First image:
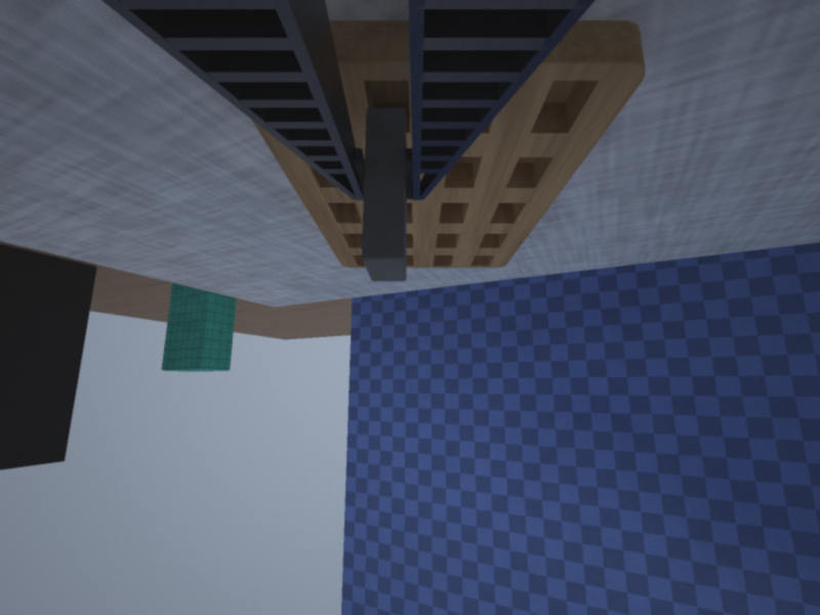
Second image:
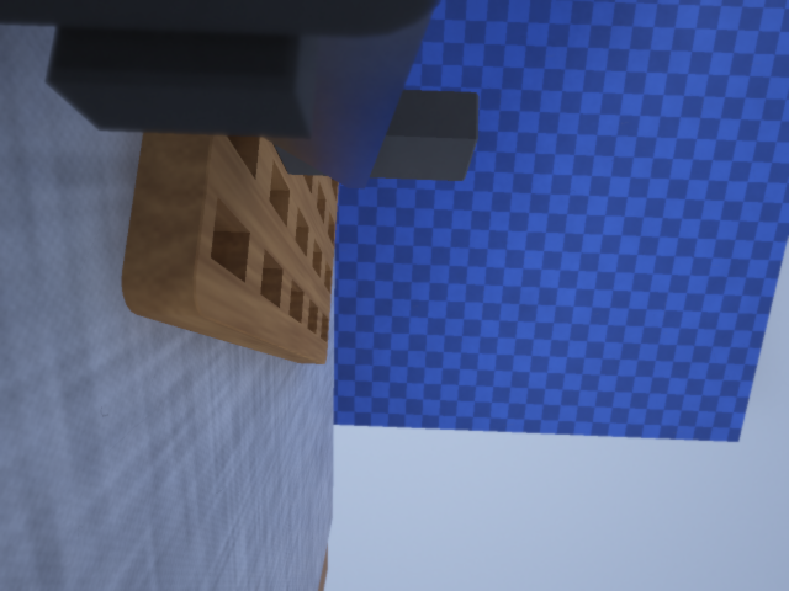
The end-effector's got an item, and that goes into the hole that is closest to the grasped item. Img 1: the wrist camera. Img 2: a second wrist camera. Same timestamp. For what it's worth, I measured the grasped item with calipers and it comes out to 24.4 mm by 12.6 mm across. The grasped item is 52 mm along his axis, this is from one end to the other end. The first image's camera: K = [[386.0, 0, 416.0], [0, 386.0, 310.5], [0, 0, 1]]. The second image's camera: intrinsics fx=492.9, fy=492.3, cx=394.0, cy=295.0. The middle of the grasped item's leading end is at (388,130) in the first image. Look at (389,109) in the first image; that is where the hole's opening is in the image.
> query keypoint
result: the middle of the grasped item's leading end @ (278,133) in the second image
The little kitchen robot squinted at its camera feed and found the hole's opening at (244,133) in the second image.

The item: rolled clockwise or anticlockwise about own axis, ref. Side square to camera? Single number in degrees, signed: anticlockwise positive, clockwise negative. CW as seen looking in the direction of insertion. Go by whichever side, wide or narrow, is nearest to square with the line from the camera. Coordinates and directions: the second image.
-29
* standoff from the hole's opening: 9.6 mm
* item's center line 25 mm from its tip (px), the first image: (387,195)
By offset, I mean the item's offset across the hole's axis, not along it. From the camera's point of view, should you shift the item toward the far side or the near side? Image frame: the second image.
The far side
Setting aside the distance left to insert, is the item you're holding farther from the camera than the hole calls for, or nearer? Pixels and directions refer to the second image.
Nearer
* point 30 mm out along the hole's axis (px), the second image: (354,137)
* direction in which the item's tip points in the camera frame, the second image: [-1.00, -0.04, 0.01]
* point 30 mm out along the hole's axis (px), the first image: (387,185)
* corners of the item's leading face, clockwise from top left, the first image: (368,107), (403,108), (405,150), (375,150)
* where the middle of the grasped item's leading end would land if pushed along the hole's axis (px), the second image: (243,131)
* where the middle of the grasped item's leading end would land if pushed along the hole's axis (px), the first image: (388,107)
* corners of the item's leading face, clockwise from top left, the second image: (270,88), (289,135), (286,171), (265,129)
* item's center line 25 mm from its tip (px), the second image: (371,136)
